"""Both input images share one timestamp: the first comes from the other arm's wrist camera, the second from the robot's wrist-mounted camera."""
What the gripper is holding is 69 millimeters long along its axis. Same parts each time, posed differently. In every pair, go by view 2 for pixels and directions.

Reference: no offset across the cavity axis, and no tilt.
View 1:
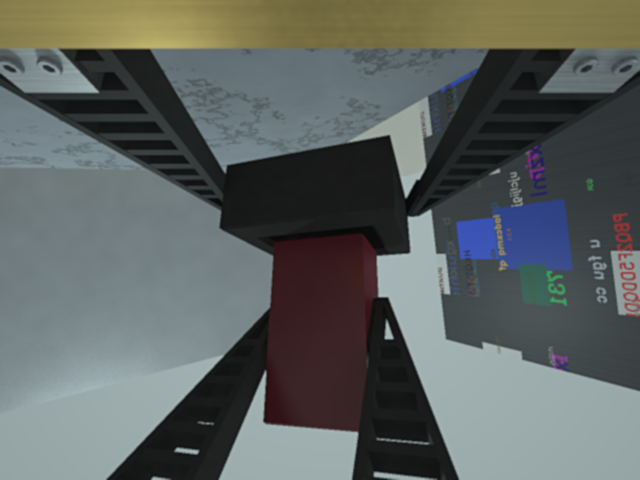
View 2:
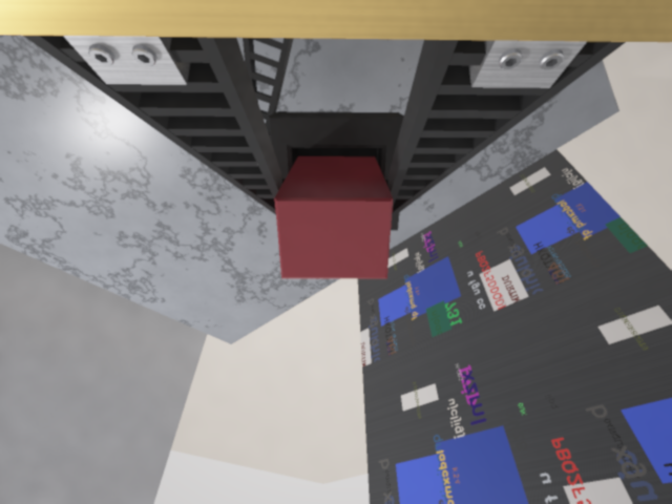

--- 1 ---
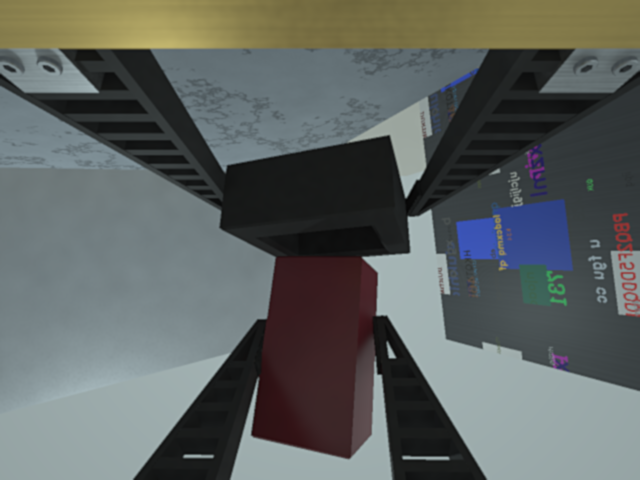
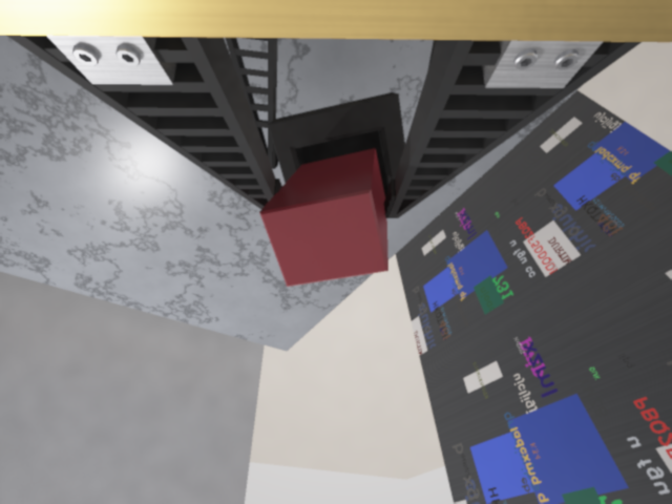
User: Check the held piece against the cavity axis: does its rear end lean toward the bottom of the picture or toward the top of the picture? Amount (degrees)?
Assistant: Down, 1 deg

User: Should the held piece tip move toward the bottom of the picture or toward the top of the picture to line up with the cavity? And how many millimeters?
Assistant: Up, 3.1 mm

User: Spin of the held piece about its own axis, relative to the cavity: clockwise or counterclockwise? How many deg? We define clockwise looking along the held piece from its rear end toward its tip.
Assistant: Counterclockwise, 2 deg

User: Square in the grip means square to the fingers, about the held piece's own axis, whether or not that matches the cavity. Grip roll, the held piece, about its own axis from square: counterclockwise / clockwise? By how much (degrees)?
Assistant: Counterclockwise, 14 deg

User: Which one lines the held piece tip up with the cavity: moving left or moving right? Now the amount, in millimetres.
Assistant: Left, 0.3 mm
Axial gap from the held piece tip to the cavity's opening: 7.6 mm

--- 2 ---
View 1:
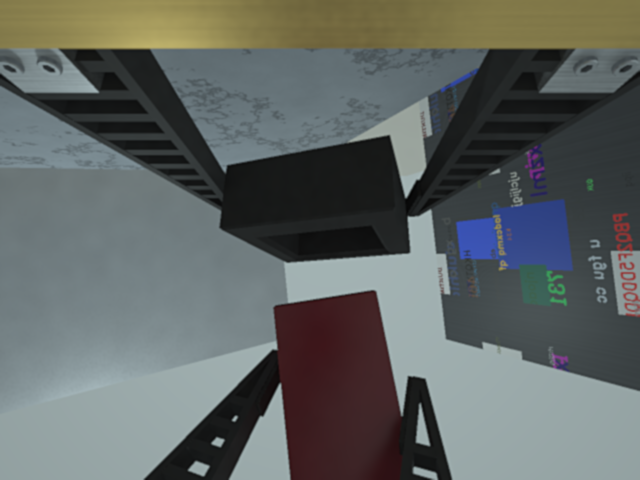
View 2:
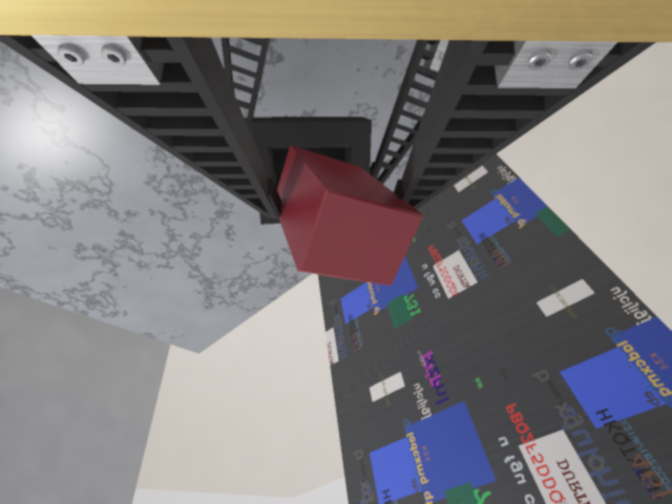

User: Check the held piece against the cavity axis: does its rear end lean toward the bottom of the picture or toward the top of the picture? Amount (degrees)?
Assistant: Down, 3 deg

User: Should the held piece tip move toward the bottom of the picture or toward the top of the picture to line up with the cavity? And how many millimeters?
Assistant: Down, 4.6 mm

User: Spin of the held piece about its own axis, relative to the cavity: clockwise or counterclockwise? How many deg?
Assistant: Clockwise, 20 deg

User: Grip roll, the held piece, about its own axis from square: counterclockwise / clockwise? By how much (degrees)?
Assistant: Clockwise, 20 deg
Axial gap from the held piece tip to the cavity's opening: 25.4 mm

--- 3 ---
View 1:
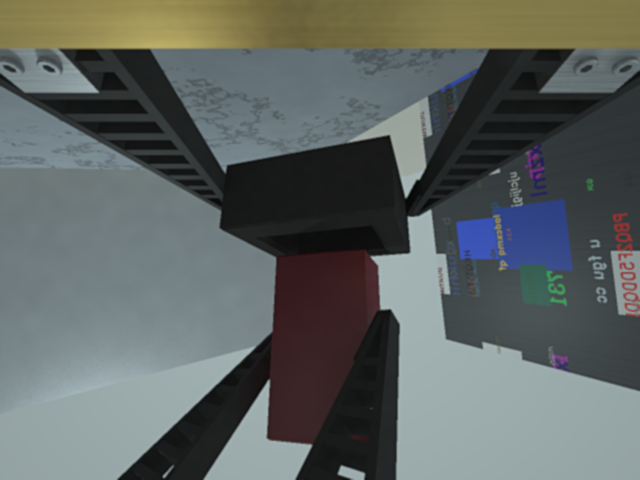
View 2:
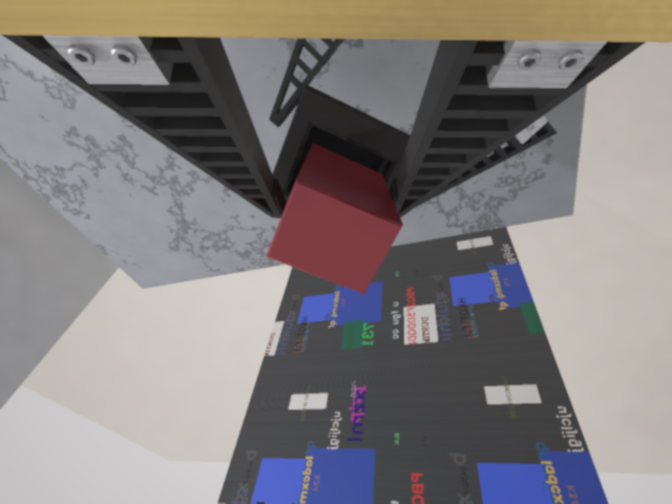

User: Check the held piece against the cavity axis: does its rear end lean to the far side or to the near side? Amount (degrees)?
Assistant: 0 deg

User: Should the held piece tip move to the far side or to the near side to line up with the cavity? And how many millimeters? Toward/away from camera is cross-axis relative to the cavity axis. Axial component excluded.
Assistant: Near side, 2.6 mm

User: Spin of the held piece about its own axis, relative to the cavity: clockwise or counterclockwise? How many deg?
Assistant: 0 deg

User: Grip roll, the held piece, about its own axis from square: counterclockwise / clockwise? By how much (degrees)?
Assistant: Clockwise, 24 deg

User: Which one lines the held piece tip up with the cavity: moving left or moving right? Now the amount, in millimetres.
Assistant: Right, 1.0 mm
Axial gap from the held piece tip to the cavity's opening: 5.9 mm
